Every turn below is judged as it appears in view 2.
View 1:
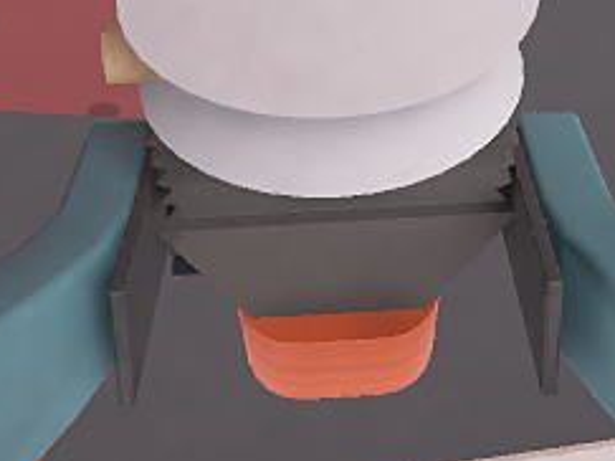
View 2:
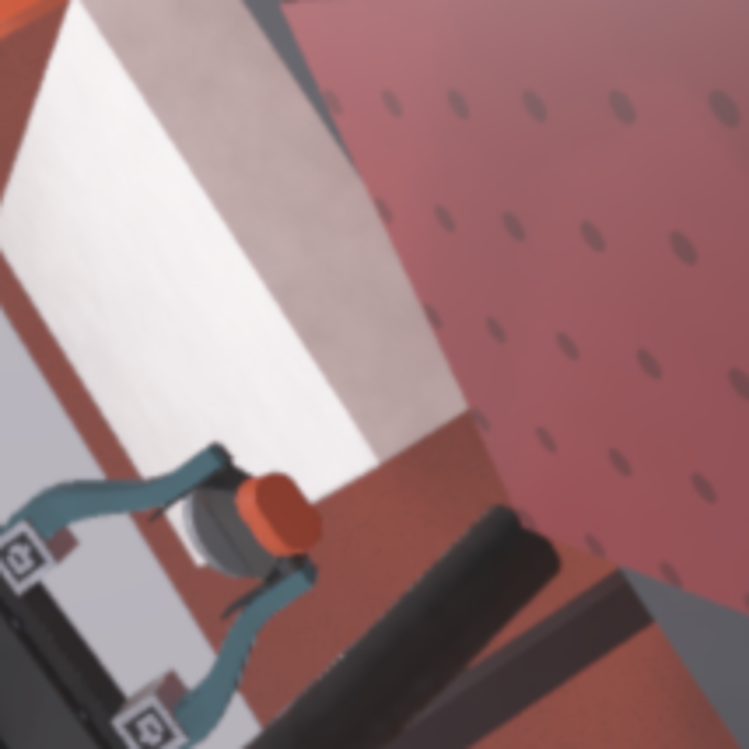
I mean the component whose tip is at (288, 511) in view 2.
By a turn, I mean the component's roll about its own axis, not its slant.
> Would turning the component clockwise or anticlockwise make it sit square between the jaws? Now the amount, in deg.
anticlockwise, 2 deg
